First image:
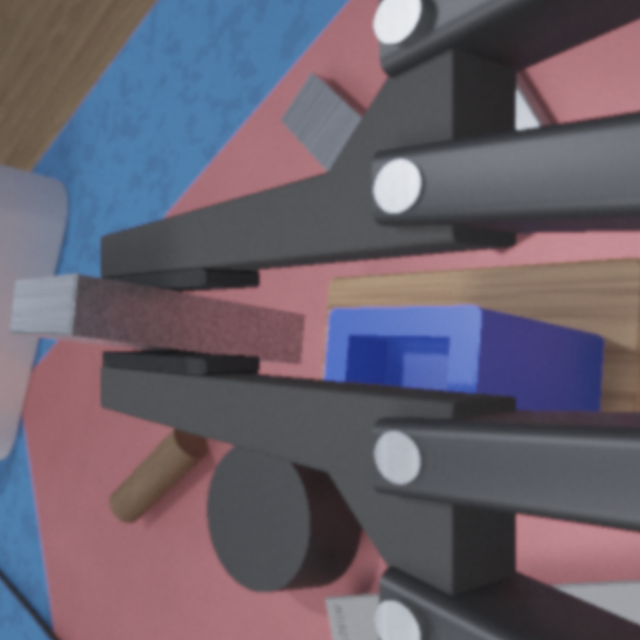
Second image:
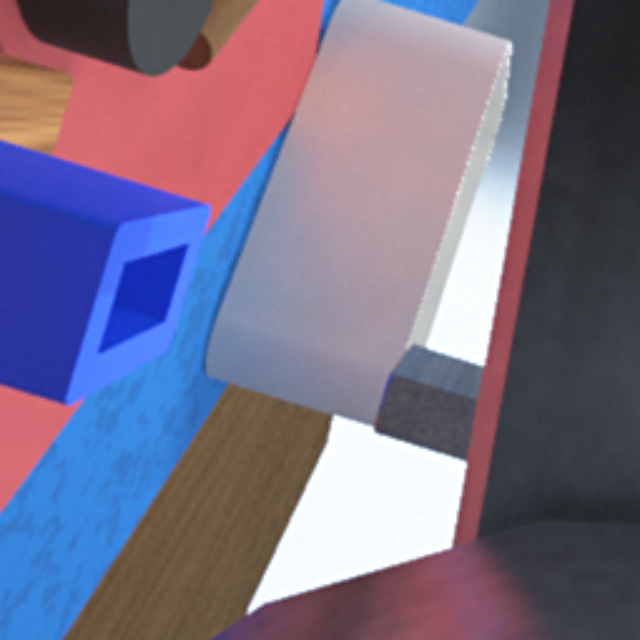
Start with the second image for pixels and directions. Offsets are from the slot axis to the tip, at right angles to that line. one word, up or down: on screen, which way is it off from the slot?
down

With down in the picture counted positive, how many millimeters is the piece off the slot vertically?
1.8 mm
